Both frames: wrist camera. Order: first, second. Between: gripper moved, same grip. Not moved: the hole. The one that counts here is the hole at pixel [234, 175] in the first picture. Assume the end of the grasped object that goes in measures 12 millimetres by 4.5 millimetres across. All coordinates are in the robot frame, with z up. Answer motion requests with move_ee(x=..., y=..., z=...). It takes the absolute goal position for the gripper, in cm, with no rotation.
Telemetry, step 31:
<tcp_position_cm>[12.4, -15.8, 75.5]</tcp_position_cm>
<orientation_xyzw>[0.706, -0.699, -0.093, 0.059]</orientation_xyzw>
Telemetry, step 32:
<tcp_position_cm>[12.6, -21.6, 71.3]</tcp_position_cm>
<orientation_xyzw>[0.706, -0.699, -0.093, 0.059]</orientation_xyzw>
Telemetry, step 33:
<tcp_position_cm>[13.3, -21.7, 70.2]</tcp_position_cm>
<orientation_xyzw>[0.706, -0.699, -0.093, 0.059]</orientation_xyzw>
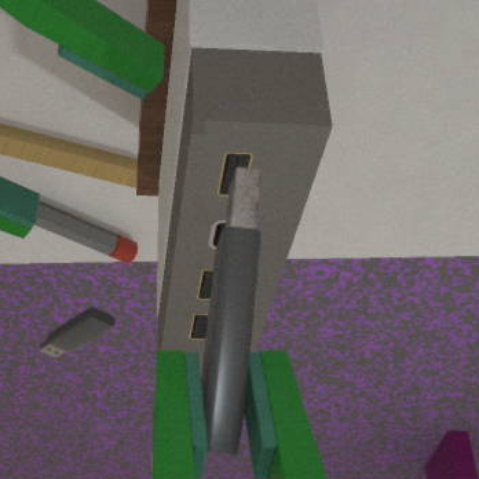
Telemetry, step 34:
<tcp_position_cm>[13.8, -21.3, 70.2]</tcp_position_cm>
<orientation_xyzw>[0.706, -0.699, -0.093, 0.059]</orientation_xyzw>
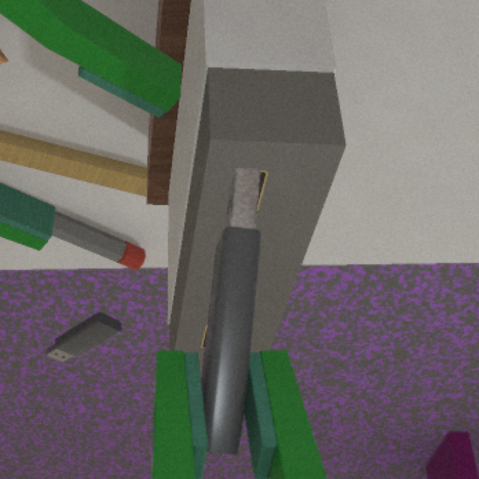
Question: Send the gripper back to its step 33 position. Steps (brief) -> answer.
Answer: Now at [13.8, -21.3, 70.2]
Move by [-0.5, -0.4, 0.0]
x: 13.8 - 0.5 = 13.3
y: -21.3 - 0.4 = -21.7
z: 70.2 + 0.0 = 70.2
Final answer: move_ee(x=13.3, y=-21.7, z=70.2)
